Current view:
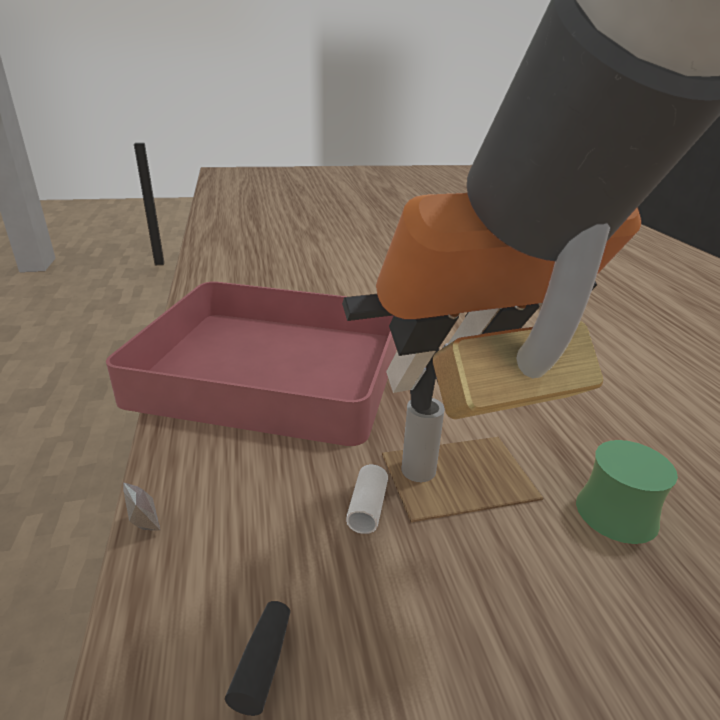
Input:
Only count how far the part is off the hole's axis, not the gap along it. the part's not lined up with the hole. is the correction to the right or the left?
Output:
to the right
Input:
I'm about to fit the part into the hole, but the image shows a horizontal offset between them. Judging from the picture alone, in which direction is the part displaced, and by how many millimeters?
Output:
Left, 3.2 mm.
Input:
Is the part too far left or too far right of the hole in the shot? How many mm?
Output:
Left, 3.2 mm
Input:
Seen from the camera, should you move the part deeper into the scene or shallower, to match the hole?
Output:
Deeper
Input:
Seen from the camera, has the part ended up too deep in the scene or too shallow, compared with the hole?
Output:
Too shallow
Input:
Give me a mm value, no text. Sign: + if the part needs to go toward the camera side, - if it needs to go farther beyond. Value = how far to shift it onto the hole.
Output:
-5.5
